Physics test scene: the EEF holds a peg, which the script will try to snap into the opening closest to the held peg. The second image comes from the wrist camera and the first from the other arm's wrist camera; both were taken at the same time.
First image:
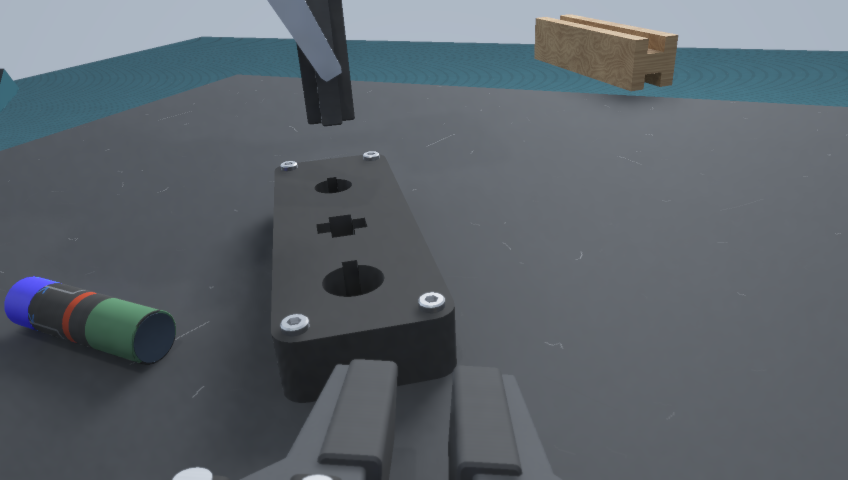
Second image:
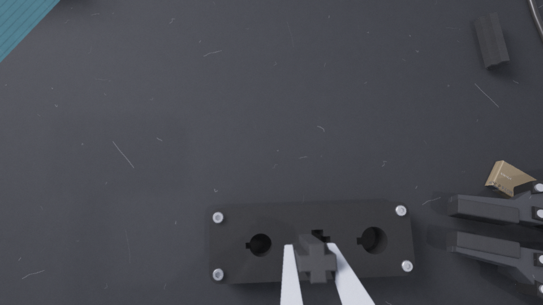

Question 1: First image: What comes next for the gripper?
Move the peg 1 mm left and 12 mm towards the camera. Then guide it straight in.
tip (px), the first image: (331, 120)
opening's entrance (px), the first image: (341, 225)
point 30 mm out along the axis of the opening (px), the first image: (329, 130)
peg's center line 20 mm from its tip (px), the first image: (322, 51)
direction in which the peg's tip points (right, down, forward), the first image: [0.06, 0.90, 0.44]
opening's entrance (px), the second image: (317, 242)
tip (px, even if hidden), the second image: (305, 248)
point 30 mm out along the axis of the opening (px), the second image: (329, 250)
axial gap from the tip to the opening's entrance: 30 mm
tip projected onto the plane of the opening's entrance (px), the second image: (298, 241)
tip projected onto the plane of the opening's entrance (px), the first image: (342, 210)

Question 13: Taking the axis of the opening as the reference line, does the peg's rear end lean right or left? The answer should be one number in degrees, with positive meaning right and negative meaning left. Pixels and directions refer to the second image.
-1.2
